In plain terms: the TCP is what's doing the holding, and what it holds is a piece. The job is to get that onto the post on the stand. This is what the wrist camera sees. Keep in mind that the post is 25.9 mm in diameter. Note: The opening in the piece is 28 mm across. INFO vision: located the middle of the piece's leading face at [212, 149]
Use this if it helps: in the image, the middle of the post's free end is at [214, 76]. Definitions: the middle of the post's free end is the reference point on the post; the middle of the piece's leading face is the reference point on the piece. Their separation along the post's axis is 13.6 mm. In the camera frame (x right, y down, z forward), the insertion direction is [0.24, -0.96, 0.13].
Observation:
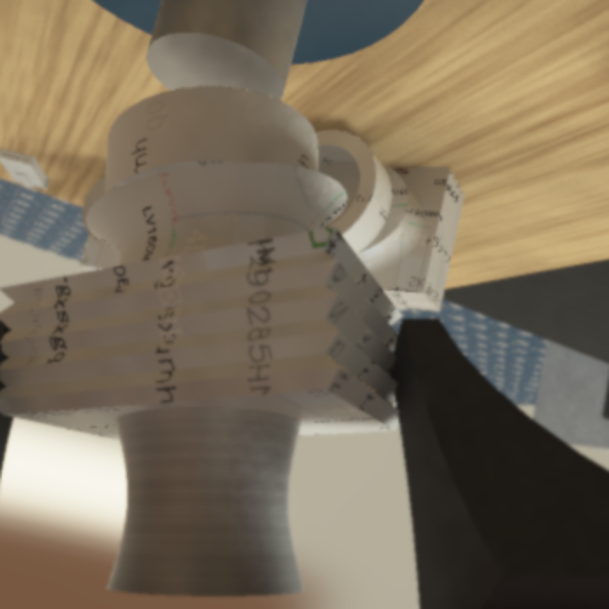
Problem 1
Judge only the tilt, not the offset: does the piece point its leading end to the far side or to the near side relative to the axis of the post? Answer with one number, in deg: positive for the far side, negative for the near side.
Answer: 9

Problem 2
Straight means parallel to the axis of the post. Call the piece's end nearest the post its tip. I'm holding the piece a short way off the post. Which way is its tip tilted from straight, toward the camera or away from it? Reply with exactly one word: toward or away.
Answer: away

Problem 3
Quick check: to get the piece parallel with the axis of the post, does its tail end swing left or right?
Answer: left

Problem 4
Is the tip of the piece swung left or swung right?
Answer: It's swung left.
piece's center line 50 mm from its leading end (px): [208, 423]
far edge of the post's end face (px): [207, 108]
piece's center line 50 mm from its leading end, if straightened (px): [141, 418]
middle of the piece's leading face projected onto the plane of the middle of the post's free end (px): [230, 81]
